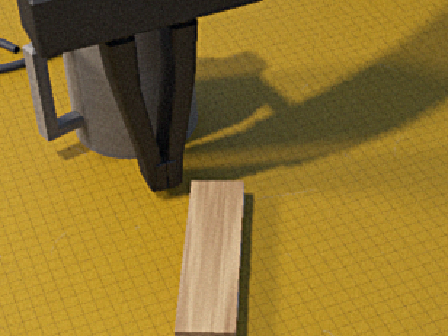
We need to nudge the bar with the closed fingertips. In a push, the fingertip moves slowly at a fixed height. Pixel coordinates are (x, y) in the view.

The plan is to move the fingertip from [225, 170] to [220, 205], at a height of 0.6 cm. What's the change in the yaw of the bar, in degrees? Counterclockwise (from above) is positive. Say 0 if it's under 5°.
0
